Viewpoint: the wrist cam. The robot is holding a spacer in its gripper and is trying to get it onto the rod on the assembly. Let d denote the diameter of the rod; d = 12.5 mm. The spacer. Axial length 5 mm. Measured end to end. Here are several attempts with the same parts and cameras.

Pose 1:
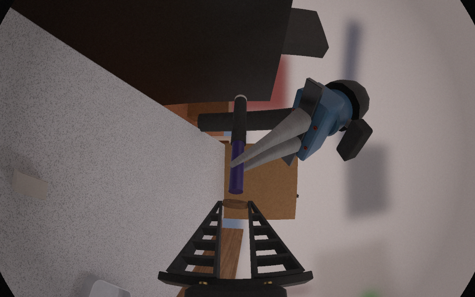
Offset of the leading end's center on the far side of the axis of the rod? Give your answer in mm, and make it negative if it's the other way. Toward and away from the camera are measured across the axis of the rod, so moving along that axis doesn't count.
4.2

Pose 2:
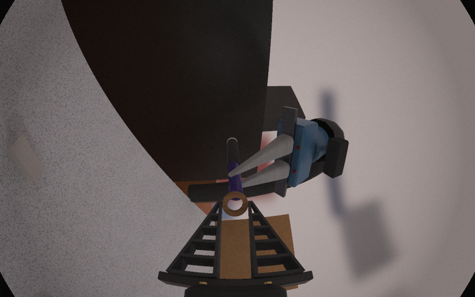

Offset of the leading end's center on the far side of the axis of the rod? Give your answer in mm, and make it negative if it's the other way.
3.2

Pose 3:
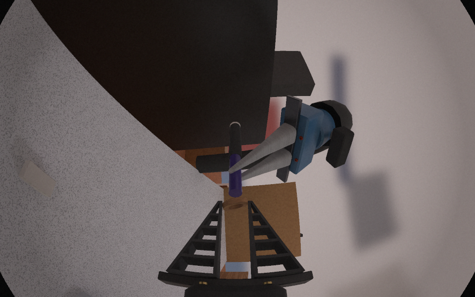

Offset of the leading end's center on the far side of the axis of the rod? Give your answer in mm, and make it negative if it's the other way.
-4.4

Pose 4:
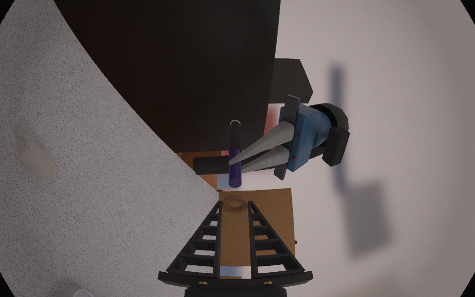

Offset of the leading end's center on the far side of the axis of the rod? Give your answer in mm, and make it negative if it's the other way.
0.1

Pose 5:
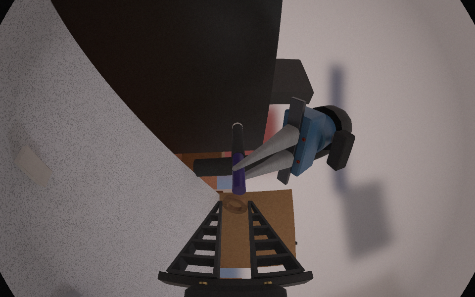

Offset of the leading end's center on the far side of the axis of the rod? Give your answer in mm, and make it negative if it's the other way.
0.2

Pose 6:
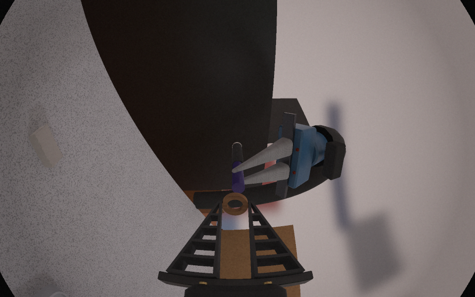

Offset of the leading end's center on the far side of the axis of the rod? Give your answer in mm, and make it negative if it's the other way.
0.6
